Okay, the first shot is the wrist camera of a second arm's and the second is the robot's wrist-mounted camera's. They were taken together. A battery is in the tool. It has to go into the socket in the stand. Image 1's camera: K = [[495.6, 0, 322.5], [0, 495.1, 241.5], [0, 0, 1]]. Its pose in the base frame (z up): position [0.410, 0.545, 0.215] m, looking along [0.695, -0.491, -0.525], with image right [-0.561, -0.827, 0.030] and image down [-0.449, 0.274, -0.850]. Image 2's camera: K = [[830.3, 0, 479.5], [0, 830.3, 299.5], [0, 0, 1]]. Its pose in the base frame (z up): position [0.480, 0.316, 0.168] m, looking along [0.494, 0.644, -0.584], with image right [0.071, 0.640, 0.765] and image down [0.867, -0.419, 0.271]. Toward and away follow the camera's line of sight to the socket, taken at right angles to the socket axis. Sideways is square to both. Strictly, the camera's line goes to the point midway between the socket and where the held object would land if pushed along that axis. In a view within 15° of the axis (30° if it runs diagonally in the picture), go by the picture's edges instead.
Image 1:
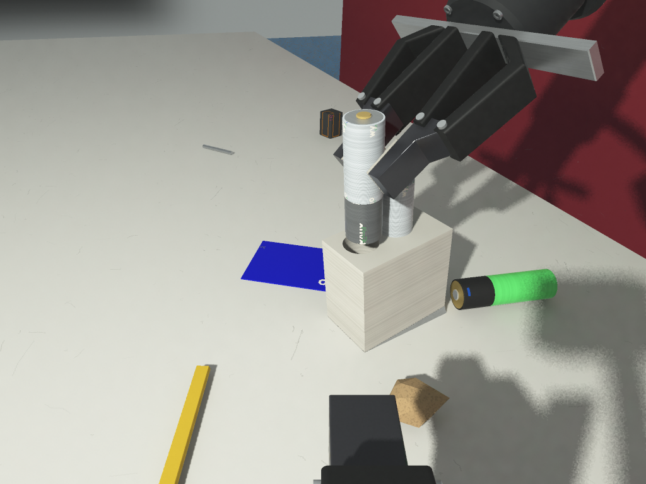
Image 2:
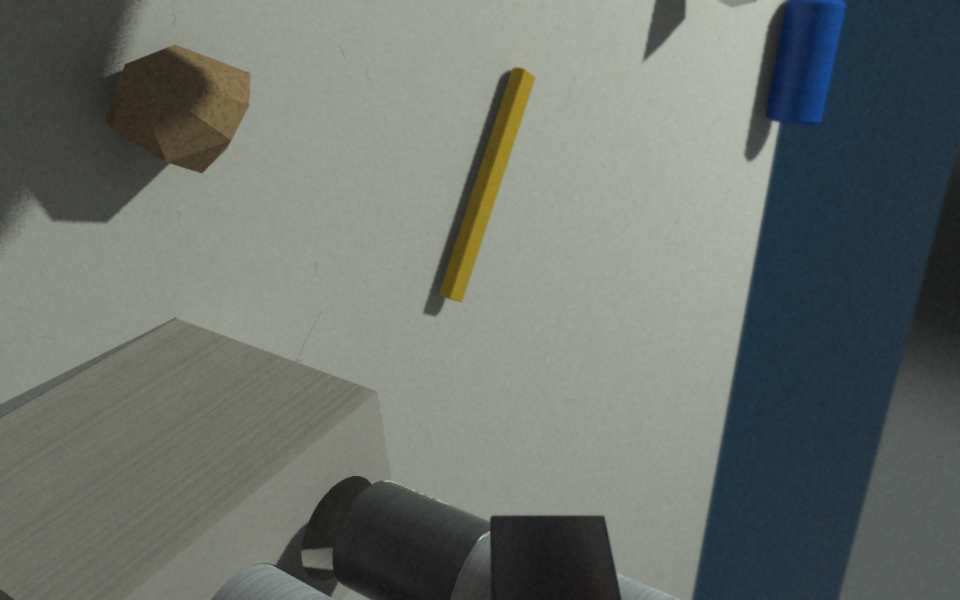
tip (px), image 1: [363, 233]
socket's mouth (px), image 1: [360, 243]
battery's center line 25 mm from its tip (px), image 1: [363, 196]
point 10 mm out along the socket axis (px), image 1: [360, 228]
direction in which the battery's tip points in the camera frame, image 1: [0.05, 0.80, 0.59]
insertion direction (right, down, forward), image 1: [0.06, 0.82, 0.58]
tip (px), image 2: [369, 532]
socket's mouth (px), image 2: [340, 528]
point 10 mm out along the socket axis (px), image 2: [379, 547]
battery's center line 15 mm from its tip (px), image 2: [431, 561]
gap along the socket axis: 8 mm
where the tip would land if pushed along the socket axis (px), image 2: [338, 518]
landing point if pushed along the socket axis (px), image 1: [363, 245]

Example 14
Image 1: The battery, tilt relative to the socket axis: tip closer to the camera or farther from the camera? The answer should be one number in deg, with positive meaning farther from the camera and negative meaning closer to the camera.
1

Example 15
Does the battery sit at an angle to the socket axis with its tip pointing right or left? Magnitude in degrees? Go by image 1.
1° left

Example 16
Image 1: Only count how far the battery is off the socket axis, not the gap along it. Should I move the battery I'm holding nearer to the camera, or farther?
I should move it farther.

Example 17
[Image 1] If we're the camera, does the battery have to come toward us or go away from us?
away from us

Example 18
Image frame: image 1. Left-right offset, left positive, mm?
-2 mm

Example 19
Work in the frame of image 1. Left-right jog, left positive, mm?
2 mm
